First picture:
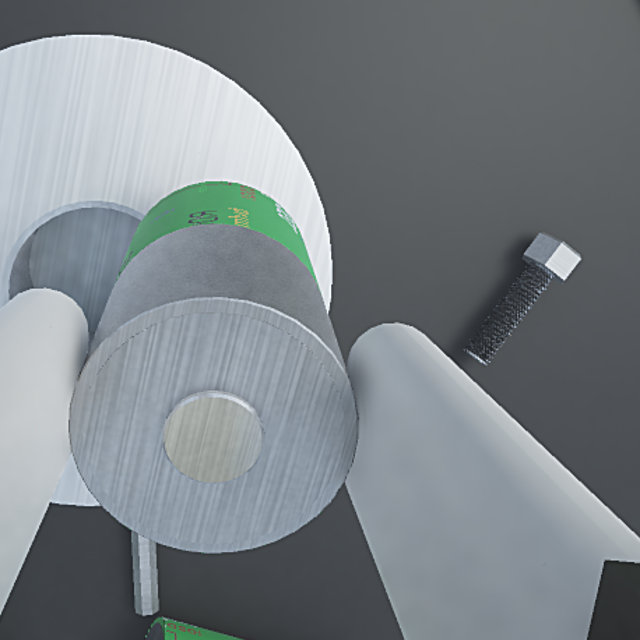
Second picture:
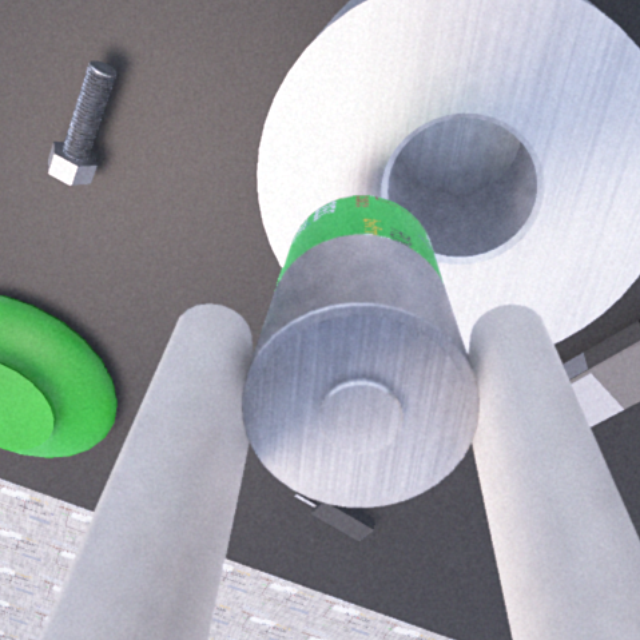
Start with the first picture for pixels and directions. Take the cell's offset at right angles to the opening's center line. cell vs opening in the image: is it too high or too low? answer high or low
high

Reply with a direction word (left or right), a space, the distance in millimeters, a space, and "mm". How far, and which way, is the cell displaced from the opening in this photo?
right 22.8 mm

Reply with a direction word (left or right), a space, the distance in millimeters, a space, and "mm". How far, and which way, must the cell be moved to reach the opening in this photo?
left 22.8 mm

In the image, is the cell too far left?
No

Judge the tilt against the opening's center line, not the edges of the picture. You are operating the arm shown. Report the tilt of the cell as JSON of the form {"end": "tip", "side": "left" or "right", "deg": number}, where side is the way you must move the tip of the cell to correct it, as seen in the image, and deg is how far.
{"end": "tip", "side": "left", "deg": 7}

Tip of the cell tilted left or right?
Right

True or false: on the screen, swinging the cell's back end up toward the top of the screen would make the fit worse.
False
